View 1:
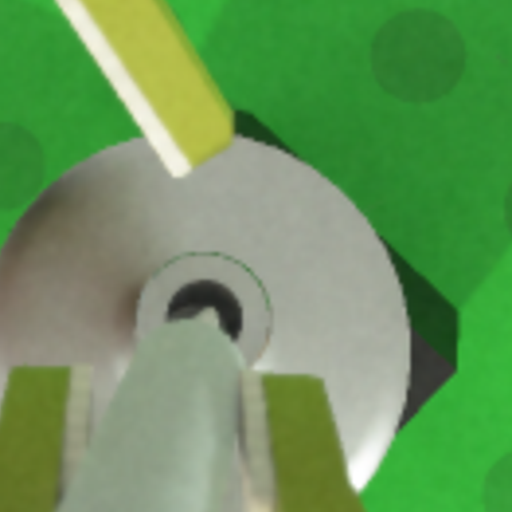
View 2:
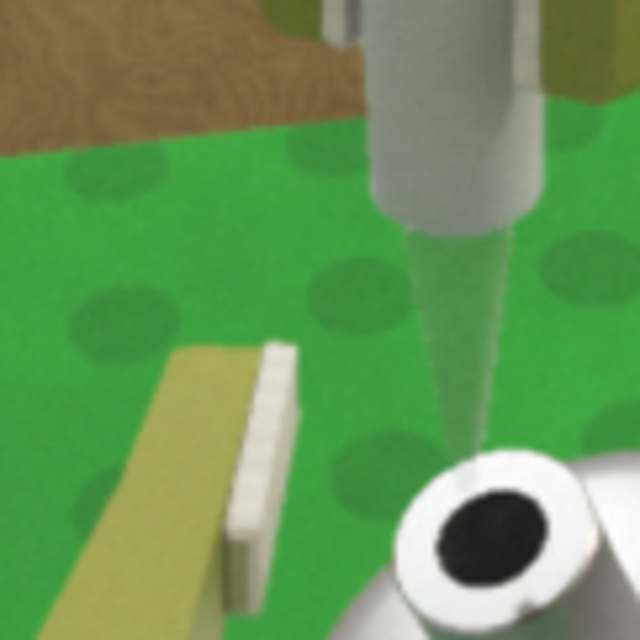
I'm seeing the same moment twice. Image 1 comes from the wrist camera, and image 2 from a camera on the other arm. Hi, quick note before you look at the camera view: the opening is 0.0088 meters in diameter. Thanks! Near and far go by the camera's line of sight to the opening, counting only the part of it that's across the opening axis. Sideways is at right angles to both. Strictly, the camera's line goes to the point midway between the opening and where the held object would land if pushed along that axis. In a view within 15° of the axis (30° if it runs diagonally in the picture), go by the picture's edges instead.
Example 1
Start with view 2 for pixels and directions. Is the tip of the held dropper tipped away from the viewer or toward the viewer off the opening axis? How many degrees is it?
6° toward

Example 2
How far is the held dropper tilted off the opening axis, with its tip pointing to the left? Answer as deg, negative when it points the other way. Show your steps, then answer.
Tip at (465, 486)
30 mm back along its center line: (454, 131)
If it were straight, that would be at (314, 215)
The difference has a component of 164.8 px to the right
At about 15.83 px/mm, that's 164.8 / 15.83 = 10.4 mm
Its tail end leans asin(10.4 / 30) = 20° that way, so its tip points to the left
Final answer: 20
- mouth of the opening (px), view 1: (204, 318)
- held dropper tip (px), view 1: (209, 314)
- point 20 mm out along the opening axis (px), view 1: (214, 296)
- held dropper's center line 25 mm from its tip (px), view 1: (188, 374)
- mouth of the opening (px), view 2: (491, 537)
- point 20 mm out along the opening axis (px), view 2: (400, 372)
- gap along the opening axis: 6.1 mm
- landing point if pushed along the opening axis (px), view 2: (491, 534)
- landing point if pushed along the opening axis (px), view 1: (206, 320)
